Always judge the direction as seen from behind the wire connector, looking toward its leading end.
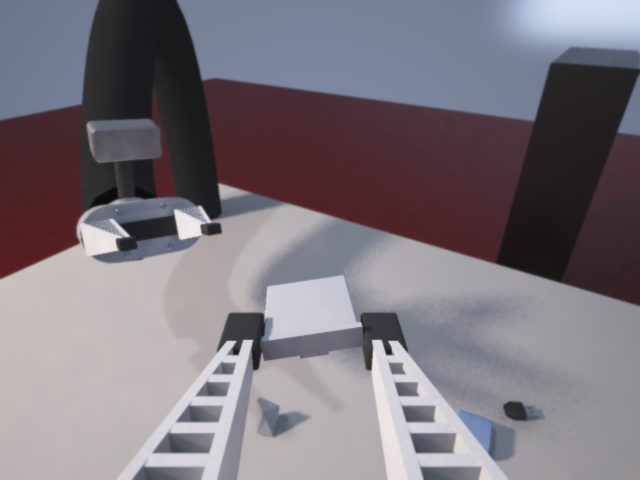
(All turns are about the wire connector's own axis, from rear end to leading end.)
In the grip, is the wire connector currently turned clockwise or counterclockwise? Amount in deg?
Counterclockwise, 8 degrees

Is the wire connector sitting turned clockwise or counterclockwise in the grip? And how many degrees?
Counterclockwise, 8 degrees

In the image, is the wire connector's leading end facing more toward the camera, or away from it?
Away
